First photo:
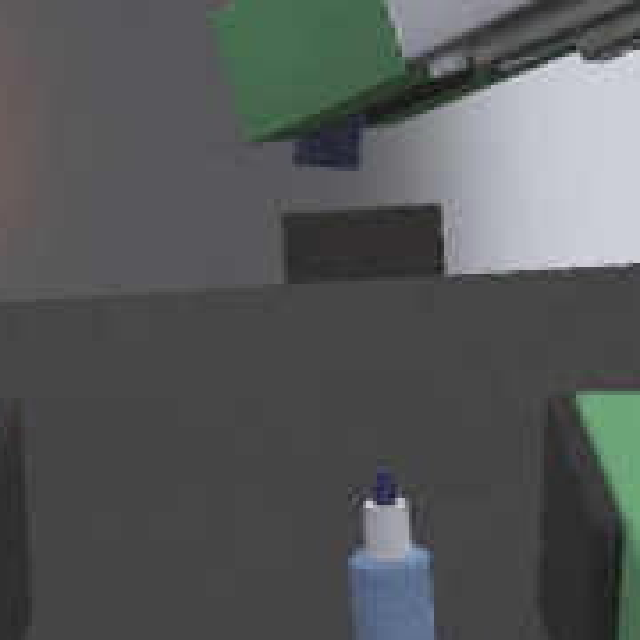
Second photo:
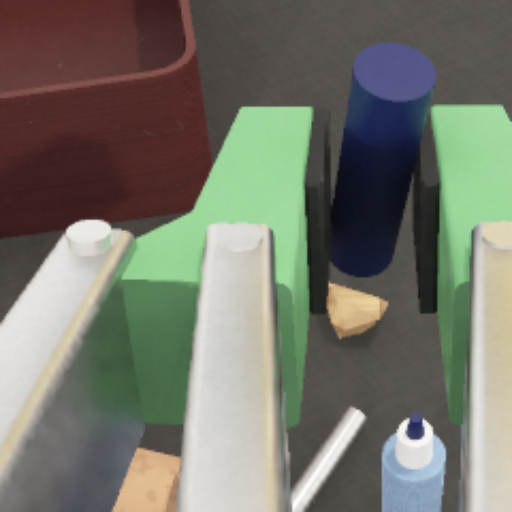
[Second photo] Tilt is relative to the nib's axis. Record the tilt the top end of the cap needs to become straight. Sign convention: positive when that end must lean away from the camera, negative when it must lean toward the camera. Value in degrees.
6°
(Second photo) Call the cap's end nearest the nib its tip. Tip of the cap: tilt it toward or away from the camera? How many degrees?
Toward, 6°
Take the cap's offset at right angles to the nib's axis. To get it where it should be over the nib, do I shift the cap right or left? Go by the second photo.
right
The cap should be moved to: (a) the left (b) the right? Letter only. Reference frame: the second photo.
b
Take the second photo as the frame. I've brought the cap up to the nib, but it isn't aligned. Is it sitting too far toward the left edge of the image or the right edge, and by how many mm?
The left edge, 9 mm
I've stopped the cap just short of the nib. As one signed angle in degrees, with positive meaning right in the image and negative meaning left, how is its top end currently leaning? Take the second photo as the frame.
7°
